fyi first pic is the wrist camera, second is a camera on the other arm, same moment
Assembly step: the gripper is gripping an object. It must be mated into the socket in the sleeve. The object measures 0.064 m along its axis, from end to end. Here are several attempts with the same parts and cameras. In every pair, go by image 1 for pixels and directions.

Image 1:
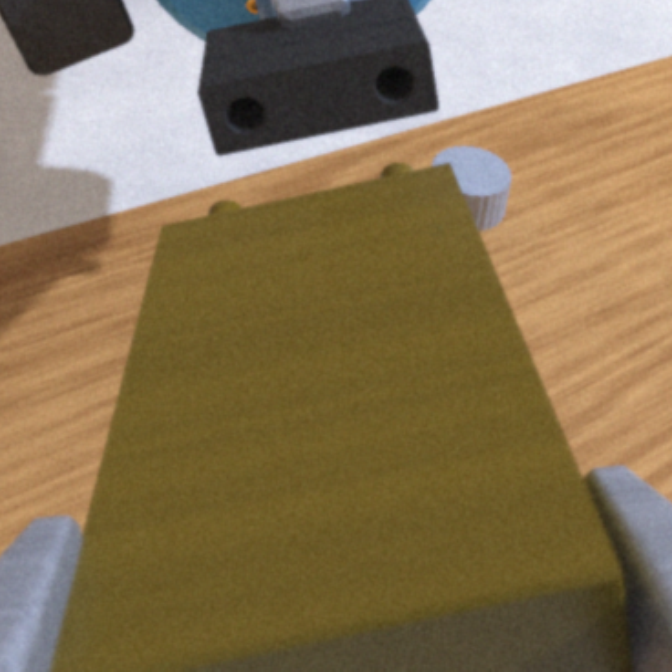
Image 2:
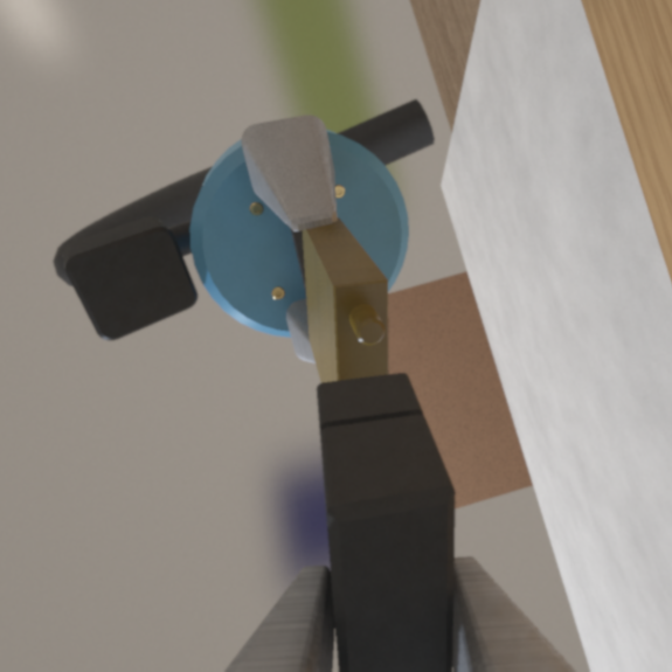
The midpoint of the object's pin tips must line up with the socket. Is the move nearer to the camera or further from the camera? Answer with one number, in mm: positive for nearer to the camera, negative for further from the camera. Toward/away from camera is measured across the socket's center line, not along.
4.2
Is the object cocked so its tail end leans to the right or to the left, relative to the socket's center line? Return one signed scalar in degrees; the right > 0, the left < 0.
-0.6
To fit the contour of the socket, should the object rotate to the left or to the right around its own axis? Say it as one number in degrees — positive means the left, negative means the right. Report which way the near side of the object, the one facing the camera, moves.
-0.9
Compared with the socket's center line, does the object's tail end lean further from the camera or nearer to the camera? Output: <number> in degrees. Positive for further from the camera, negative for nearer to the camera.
-5.2
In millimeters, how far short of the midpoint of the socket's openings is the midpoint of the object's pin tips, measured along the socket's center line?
20.1 mm

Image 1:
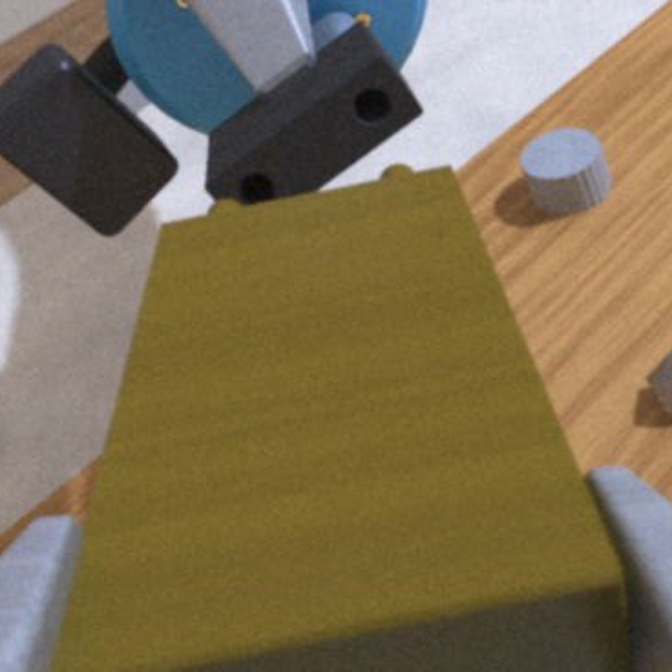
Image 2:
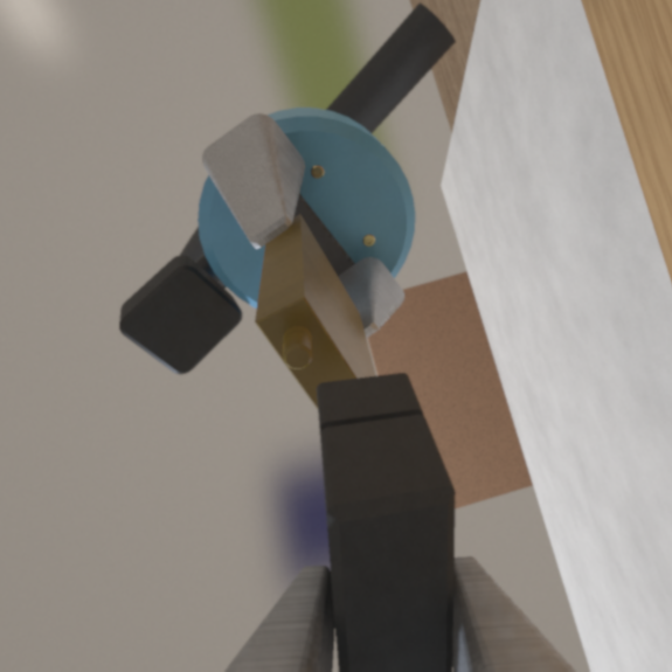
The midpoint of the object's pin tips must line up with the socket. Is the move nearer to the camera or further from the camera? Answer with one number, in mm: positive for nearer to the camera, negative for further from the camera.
-3.9
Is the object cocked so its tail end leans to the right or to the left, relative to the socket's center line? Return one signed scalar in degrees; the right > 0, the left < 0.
-3.6
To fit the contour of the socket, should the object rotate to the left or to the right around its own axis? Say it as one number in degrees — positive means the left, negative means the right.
25.1
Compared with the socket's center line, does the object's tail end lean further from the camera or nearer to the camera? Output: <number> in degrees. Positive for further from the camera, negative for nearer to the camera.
2.0
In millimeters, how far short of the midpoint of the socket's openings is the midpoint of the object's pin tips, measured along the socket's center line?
23.0 mm

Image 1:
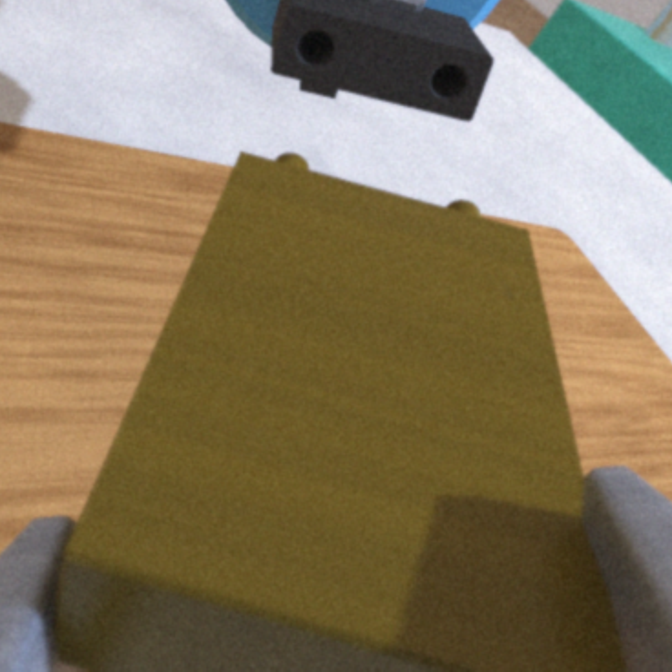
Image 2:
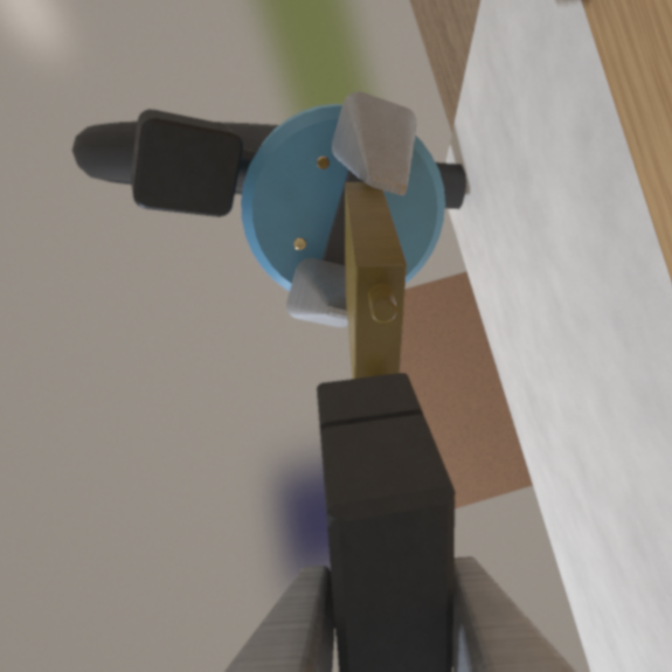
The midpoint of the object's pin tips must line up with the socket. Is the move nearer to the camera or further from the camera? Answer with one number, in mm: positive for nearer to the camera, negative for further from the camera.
5.1
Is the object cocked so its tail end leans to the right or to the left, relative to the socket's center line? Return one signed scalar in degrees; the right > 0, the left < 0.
-9.4
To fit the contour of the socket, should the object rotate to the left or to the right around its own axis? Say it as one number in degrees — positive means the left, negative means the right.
-2.4
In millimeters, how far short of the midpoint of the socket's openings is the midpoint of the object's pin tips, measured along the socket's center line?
32.0 mm
